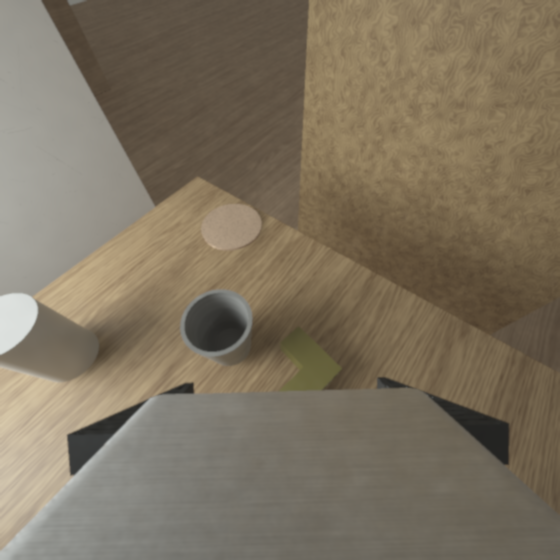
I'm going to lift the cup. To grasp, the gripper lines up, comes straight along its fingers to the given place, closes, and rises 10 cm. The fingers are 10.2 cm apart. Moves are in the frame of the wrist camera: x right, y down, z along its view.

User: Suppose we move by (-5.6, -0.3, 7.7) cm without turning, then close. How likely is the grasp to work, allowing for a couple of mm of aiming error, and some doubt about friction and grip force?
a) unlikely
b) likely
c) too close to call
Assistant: a
